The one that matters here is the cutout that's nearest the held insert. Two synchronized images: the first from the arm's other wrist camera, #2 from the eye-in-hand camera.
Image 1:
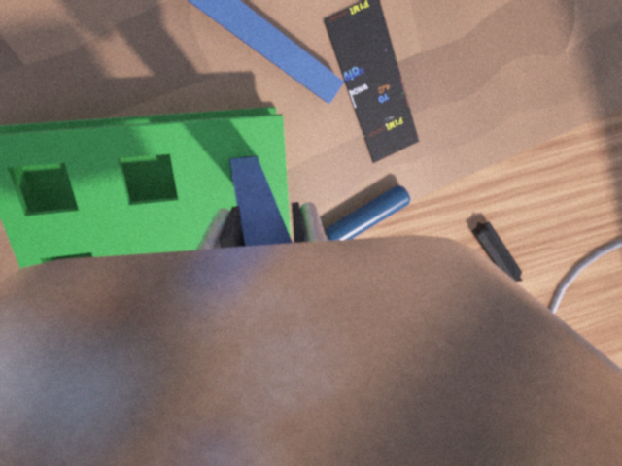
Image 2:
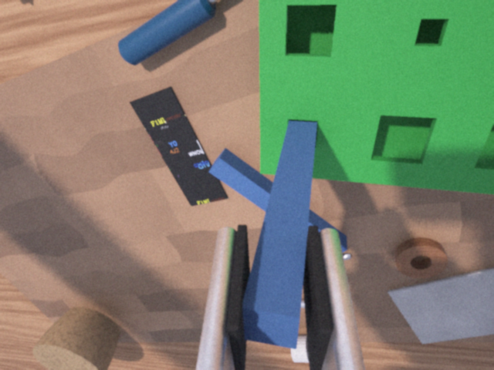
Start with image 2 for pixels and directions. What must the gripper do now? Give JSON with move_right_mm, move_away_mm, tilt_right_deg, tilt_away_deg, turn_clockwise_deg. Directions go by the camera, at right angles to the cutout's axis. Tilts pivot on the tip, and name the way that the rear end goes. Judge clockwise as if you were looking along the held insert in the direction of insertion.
{"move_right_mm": 0.0, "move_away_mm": -0.1, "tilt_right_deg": 0, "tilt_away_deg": 0, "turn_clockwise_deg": 0}

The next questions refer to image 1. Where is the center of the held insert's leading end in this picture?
(245, 170)

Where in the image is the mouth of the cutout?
(245, 170)

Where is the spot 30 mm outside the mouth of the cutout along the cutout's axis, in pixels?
(251, 193)

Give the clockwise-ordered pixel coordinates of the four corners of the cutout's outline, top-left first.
(229, 158), (257, 156), (260, 182), (232, 185)

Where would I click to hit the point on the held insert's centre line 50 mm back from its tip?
(256, 213)

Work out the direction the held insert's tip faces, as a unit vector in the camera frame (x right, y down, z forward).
[-0.22, -0.42, 0.88]

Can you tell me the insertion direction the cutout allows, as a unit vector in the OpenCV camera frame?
[-0.22, -0.42, 0.88]

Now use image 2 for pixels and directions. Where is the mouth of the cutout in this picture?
(302, 133)

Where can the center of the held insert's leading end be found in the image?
(302, 134)

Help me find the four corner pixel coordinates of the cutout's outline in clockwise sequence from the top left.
(288, 119), (317, 121), (315, 147), (287, 145)

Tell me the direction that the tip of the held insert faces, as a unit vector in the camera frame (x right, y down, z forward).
[0.20, -0.57, 0.79]

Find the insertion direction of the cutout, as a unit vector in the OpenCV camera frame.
[0.20, -0.57, 0.79]

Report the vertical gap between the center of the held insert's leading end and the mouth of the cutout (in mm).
0.2 mm

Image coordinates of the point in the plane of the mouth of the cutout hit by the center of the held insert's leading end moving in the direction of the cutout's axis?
(302, 134)

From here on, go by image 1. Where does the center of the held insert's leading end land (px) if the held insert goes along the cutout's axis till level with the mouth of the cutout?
(245, 170)

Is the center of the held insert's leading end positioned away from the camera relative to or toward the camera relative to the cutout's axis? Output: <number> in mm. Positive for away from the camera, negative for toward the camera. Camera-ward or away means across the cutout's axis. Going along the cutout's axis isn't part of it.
-0.1
